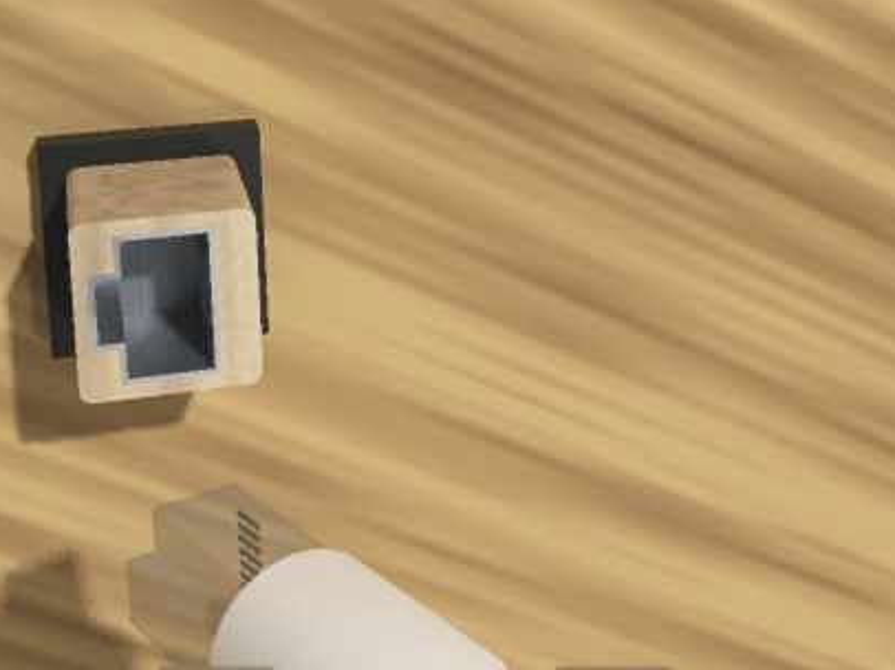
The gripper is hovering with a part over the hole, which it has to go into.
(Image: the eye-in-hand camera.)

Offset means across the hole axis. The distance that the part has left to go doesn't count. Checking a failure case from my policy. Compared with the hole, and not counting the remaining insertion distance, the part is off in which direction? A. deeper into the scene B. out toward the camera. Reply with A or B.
A
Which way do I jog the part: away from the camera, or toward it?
toward
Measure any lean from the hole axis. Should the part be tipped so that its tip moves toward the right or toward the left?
Its tip should move toward the right.
